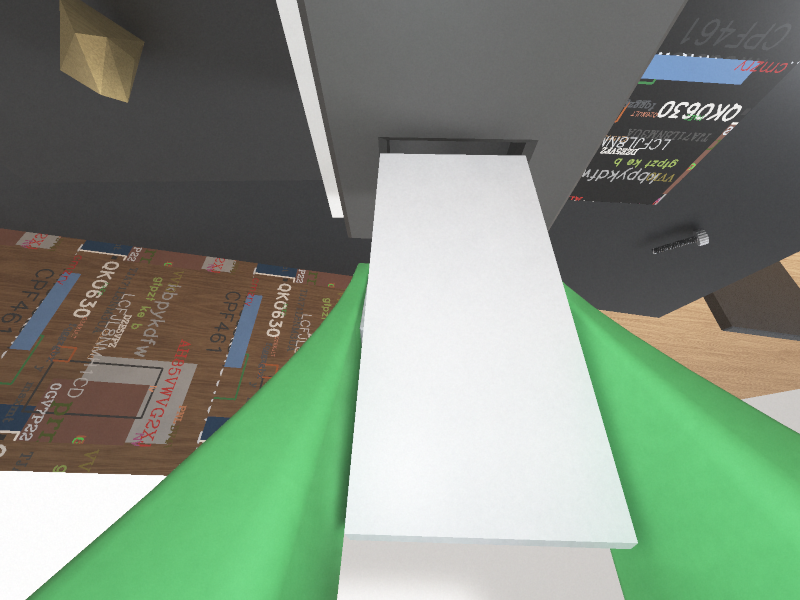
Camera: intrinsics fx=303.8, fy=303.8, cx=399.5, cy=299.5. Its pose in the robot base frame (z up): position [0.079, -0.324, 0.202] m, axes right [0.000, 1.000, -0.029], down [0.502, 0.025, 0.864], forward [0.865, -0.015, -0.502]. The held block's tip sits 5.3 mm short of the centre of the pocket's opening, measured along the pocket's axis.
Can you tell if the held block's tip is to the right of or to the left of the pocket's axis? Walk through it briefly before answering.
Tip at (447, 185), pocket at (451, 179)
Gap along the axis ≈ 5.3 mm
Pushed straight in, it lands at (446, 172)
Its miss has a component of 4.2 px to the left
Scale that way ≈ 3.62 px/mm
Offset = 4.2 / 3.62 = 1.2 mm
Answer: Left
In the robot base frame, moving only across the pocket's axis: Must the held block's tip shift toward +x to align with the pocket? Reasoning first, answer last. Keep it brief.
Move to the right ≈ 1.2 mm, along [-0.20, 0.98, 0.00]
Move further from the camera ≈ 2.5 mm, along [0.98, 0.20, 0.00]
x: 1.2 × -0.2 + 2.5 × 0.98 = 2.2 mm
Answer: Yes
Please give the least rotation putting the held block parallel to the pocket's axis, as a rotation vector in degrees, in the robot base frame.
[0, 0, 0]
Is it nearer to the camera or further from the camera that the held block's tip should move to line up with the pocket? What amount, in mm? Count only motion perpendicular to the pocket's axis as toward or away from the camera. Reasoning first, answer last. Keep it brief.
Tip at (447, 185), pocket at (451, 179)
Gap along the axis ≈ 5.3 mm
Pushed straight in, it lands at (446, 172)
Its miss has a component of 7.4 px nearer to the camera
Scale that way ≈ 2.99 px/mm
Offset = 7.4 / 2.99 = 2.5 mm
Answer: Further, 2.5 mm
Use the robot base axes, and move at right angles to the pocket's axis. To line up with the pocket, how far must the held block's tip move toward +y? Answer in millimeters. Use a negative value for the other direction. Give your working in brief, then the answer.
Move to the right ≈ 1.2 mm, along [-0.20, 0.98, 0.00]
Move further from the camera ≈ 2.5 mm, along [0.98, 0.20, 0.00]
y: 1.2 × 0.98 + 2.5 × 0.2 = 1.7 mm
Answer: 1.7
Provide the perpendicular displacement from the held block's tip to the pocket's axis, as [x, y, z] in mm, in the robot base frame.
[2.2, 1.6, 0.0]
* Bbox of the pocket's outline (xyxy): [386, 144, 527, 207]
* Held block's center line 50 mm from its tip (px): (461, 365)
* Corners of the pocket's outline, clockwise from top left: (386, 144), (527, 147), (504, 207), (388, 205)
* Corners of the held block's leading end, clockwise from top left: (383, 154), (521, 156), (500, 211), (386, 209)
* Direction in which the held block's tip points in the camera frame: [0.03, -0.86, 0.50]
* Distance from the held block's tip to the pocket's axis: 2.7 mm
